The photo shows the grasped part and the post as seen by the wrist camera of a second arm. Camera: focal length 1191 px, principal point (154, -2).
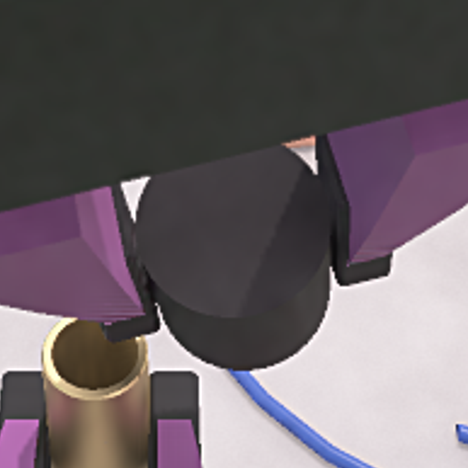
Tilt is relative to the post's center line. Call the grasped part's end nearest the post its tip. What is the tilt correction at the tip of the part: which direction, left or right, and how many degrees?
Left, 6°
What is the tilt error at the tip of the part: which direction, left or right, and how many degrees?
Right, 6°
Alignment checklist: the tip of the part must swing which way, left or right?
left
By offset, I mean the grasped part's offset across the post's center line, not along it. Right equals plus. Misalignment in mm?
14.2 mm
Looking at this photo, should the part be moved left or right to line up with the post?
It should be moved left.
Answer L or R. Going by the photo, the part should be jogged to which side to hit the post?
L
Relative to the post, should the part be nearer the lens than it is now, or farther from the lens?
Nearer
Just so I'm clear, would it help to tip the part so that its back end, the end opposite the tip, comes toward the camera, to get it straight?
No
